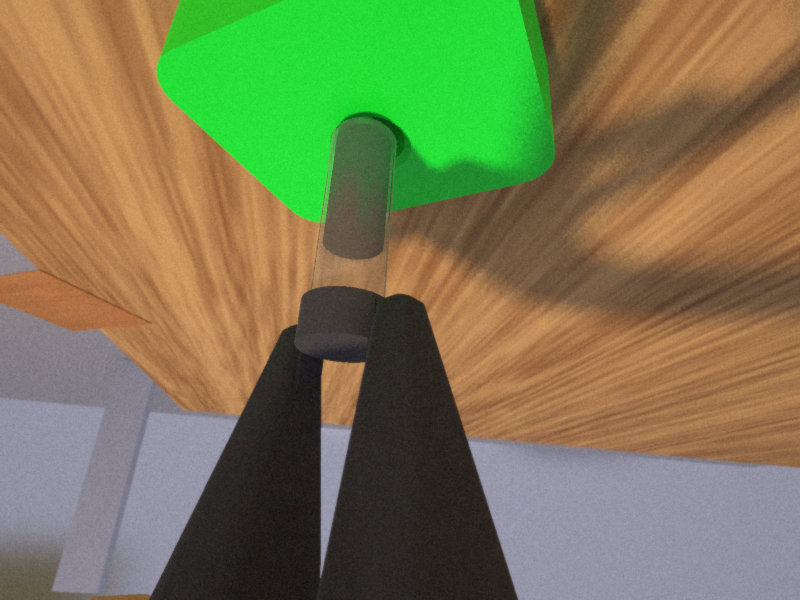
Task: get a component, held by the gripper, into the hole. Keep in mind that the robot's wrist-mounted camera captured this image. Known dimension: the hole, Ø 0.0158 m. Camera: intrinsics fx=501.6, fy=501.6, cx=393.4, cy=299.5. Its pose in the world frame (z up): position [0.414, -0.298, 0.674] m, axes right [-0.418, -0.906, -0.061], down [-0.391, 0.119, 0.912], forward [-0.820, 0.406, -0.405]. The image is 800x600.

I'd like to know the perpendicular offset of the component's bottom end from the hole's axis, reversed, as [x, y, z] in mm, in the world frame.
[-4.8, 1.1, 0.0]
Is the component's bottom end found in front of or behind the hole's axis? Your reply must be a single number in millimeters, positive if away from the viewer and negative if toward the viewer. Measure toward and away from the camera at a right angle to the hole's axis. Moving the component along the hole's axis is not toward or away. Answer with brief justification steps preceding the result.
Tip at x=364, y=138, hole at x=370, y=146
Gap along the axis ≈ 2.1 mm
Pushed straight in, it lands at x=365, y=131
Its miss has a component of 14.1 px toward the viewer
Scale that way ≈ 3.05 px/mm
Offset = 14.1 / 3.05 = 4.6 mm
Answer: -4.6
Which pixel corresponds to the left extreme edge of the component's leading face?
x=335, y=134
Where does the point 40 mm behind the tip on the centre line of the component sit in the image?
x=346, y=304
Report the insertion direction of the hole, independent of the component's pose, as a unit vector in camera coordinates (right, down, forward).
[0.06, -0.91, 0.40]
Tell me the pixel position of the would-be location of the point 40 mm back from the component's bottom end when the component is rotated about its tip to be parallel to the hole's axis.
x=346, y=304
